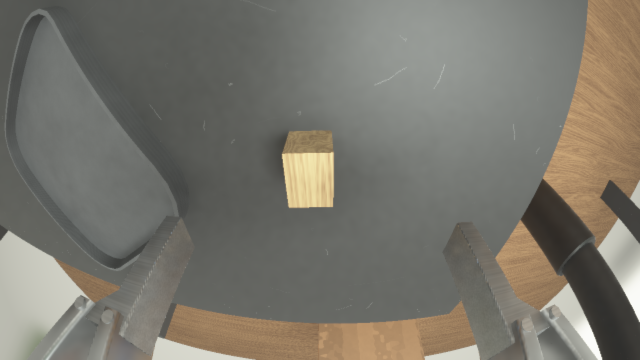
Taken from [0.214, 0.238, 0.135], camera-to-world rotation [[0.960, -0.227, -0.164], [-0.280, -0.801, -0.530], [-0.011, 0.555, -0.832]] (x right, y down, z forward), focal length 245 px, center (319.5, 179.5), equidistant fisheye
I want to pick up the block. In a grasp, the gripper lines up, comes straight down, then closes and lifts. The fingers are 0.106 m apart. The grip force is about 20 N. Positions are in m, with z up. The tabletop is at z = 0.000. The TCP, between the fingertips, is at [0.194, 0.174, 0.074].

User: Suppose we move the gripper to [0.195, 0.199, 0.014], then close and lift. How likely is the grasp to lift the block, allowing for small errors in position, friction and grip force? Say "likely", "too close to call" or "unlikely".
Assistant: unlikely

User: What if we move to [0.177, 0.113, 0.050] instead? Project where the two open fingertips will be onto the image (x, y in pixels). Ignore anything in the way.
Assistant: [239, 275] and [404, 277]

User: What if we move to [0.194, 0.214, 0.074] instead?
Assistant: [132, 149] and [455, 152]

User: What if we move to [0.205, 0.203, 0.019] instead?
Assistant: [223, 112] and [427, 117]

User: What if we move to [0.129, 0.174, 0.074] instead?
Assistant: [113, 245] and [297, 270]

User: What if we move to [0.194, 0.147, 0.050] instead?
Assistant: [234, 236] and [430, 238]

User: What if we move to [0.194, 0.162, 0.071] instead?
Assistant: [206, 245] and [444, 249]

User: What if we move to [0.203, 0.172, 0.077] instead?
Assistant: [204, 238] and [469, 239]
